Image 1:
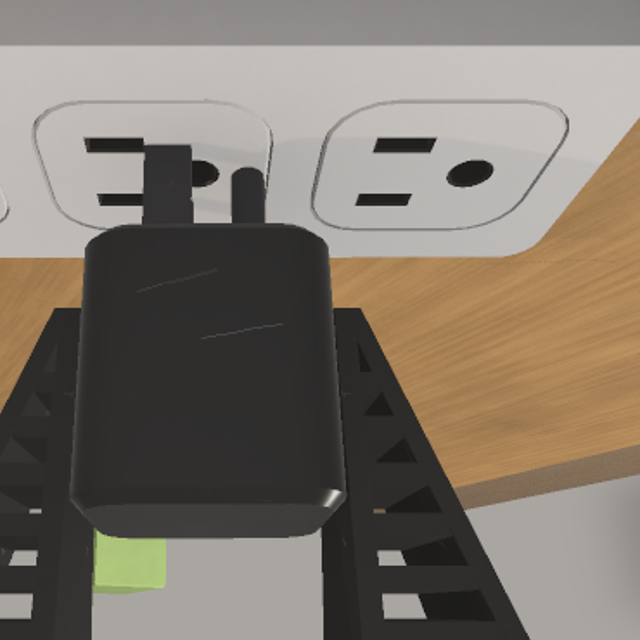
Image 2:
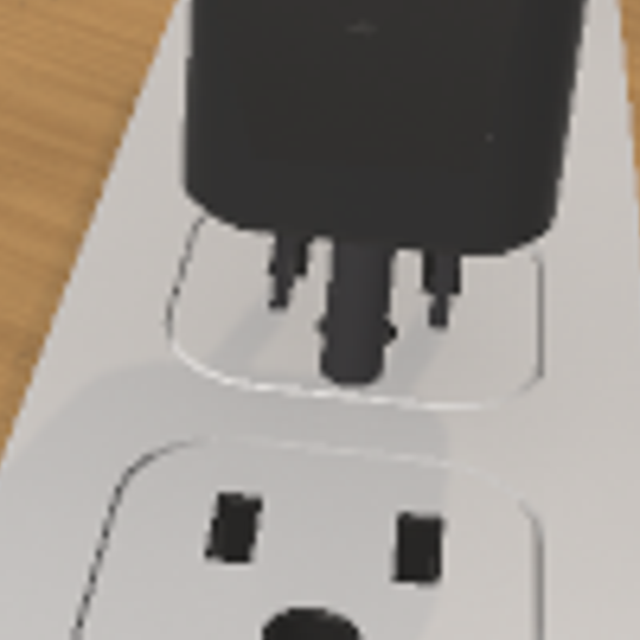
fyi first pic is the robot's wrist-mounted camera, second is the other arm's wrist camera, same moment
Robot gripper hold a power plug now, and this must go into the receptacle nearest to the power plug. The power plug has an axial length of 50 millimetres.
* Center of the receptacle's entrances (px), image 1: (155, 174)
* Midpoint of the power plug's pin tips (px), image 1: (206, 175)
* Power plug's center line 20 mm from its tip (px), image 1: (206, 300)
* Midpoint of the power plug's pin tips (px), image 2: (356, 335)
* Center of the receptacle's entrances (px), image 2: (361, 292)
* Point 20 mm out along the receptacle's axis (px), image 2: (383, 68)
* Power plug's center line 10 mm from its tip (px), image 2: (367, 224)
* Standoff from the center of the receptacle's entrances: 0.2 mm
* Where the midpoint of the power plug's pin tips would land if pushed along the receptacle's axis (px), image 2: (356, 337)
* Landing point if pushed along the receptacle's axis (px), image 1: (206, 173)
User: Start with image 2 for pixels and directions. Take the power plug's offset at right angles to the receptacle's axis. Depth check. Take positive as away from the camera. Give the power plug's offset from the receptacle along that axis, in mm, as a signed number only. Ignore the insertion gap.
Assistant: -7.2
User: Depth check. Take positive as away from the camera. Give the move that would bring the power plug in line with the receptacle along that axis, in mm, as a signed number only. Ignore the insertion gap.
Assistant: +7.2
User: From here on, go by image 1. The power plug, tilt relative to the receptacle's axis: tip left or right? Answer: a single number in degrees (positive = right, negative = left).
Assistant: 0
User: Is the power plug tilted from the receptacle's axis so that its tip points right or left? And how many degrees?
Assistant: 0°
